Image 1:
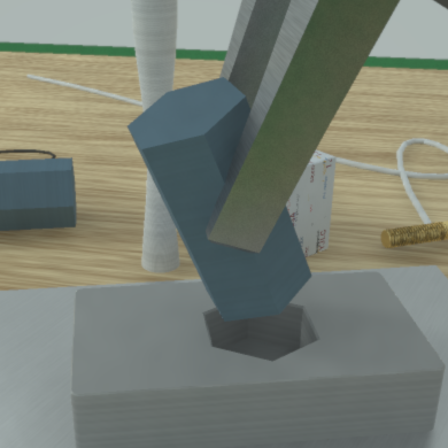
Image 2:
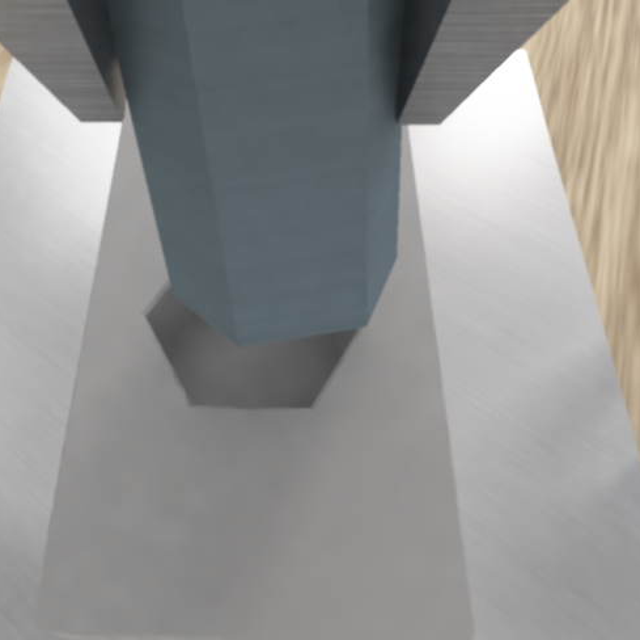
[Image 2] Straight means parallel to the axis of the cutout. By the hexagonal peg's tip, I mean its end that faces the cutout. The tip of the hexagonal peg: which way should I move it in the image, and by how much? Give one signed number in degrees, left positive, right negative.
7°
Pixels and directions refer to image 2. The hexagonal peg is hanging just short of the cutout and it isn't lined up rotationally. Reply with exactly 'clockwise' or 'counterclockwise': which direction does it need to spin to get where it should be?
clockwise
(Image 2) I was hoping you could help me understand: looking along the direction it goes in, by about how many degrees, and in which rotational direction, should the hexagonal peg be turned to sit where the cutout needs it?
10° clockwise
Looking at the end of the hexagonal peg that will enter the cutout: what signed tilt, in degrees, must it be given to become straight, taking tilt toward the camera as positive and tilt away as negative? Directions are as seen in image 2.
-22°
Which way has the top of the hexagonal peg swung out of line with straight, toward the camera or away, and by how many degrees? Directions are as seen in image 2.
Away from the camera, 22°
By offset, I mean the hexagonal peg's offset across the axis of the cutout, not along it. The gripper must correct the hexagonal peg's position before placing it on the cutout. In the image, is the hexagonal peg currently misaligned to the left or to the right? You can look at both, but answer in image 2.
To the right
